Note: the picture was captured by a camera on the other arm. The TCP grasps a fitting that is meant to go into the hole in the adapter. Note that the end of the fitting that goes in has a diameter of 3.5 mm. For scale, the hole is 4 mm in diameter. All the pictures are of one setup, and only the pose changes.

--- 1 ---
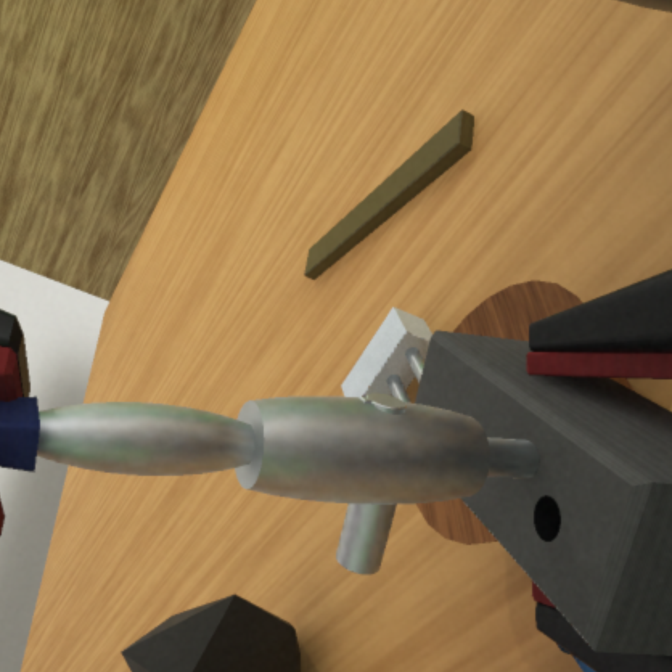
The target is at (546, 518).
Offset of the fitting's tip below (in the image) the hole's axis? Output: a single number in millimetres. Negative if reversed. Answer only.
-5.1

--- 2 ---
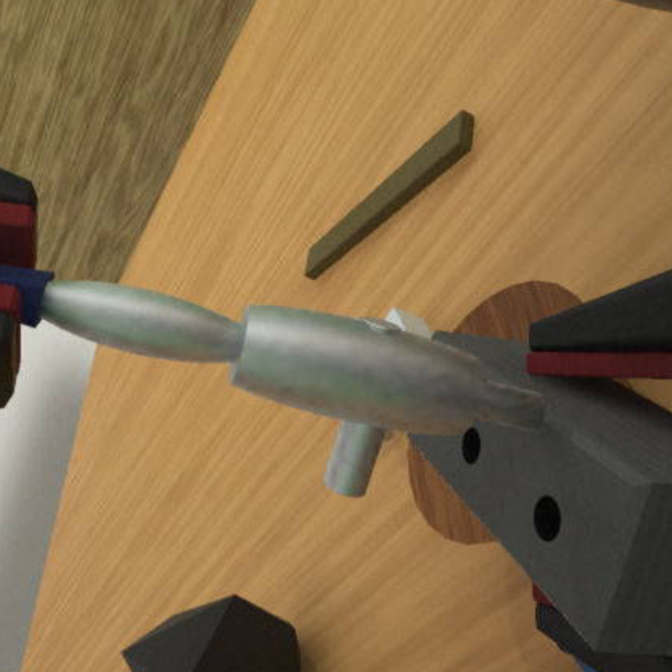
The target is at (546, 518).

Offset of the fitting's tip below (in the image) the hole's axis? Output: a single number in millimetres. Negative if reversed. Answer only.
-9.2

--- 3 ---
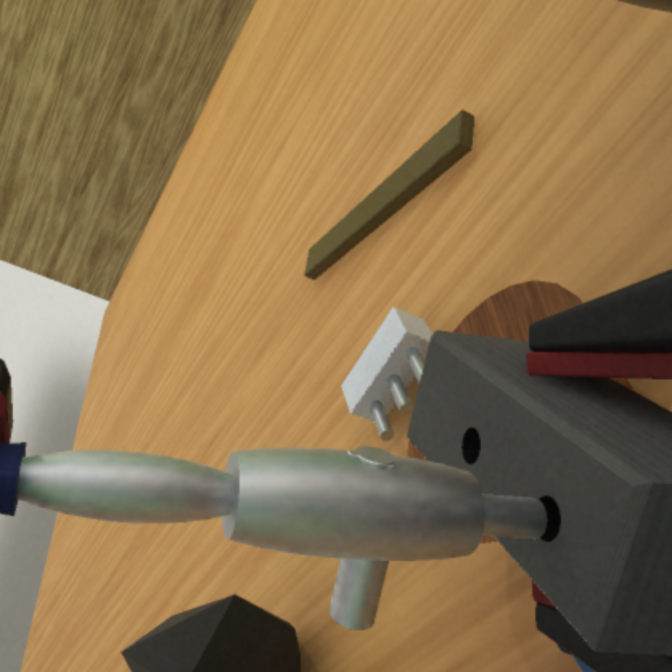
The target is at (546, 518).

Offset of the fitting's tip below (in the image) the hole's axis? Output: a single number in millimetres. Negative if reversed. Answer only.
0.1

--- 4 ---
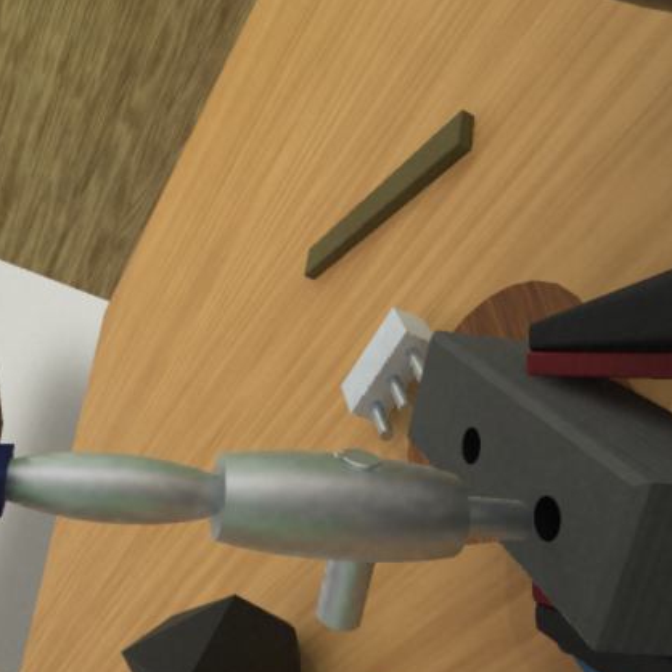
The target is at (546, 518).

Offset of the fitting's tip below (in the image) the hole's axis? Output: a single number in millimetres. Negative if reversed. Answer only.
0.4

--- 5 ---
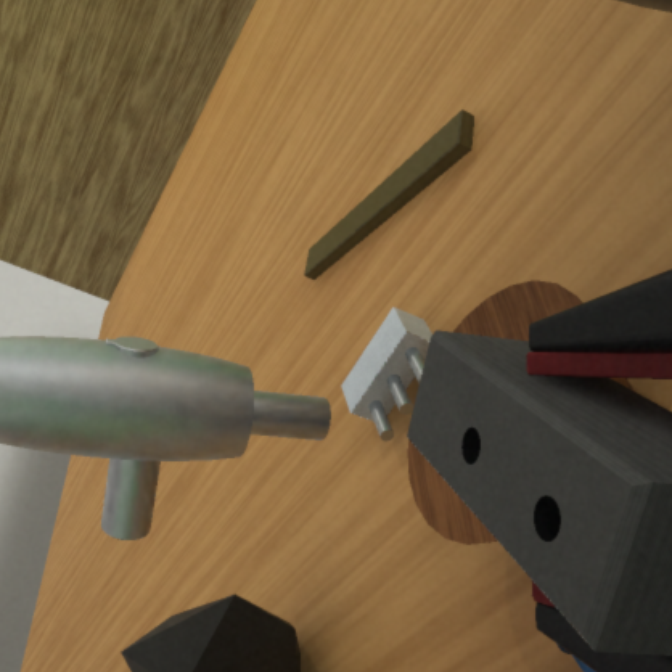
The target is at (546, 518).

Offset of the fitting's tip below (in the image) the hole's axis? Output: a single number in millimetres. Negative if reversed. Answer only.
-6.6

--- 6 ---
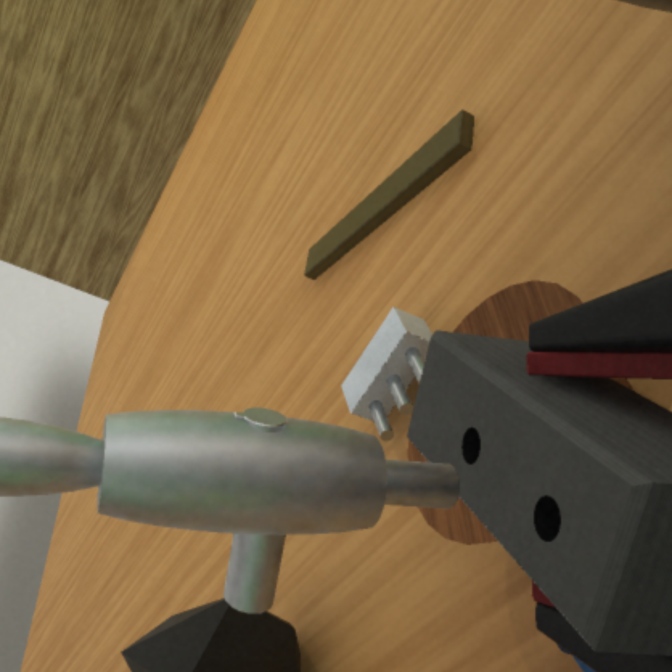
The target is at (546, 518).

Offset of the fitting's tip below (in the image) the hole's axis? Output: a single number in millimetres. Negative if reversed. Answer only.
-2.0

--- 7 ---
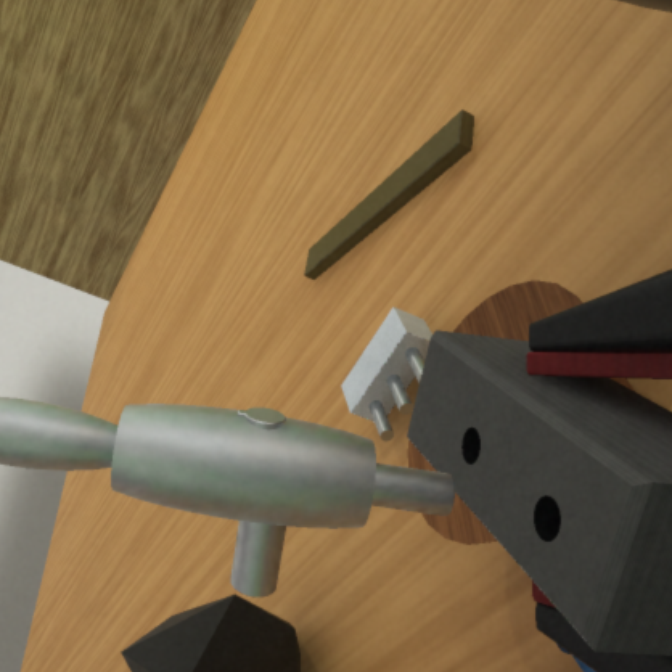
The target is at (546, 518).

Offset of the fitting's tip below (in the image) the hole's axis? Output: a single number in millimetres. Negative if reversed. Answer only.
-1.3

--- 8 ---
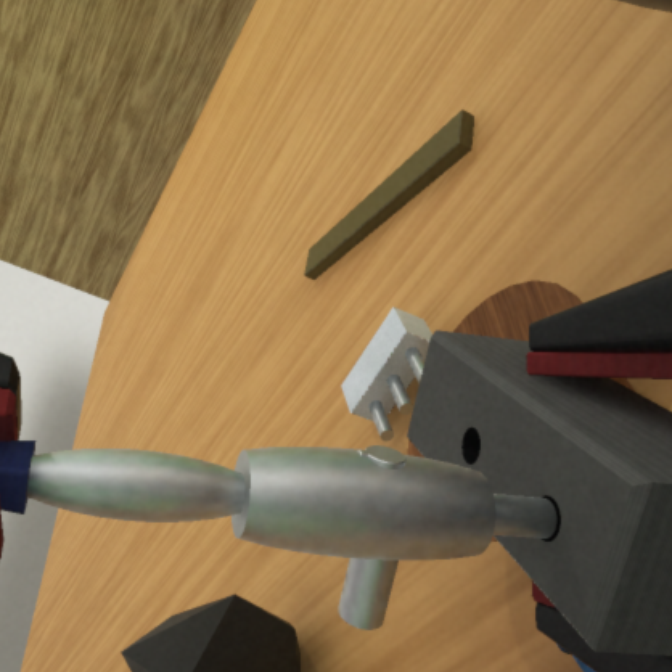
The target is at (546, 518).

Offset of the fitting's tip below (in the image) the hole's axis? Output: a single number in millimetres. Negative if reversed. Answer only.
0.0
